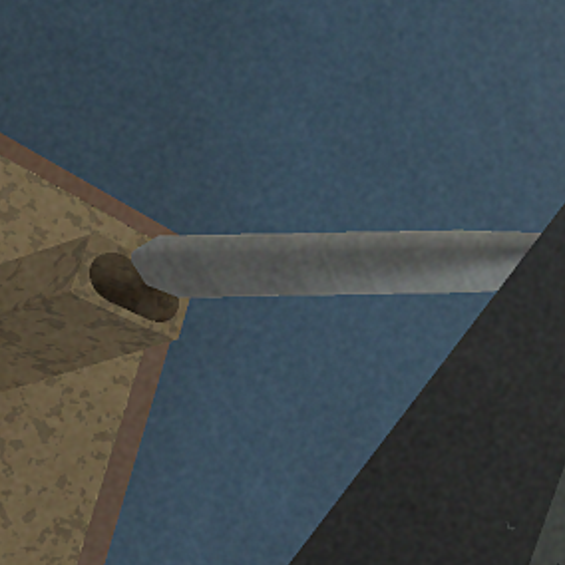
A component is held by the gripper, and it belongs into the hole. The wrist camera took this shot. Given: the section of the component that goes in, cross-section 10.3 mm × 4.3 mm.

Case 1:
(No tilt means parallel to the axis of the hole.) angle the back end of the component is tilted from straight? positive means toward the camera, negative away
-5°
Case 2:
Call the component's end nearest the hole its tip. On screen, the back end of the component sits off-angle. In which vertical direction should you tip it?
Up
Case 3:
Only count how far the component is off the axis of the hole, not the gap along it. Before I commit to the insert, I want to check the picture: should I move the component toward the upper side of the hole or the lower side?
Move it toward the lower side in the picture.
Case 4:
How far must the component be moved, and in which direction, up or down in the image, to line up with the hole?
2.5 mm down
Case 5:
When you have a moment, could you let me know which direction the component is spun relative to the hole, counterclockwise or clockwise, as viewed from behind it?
Clockwise
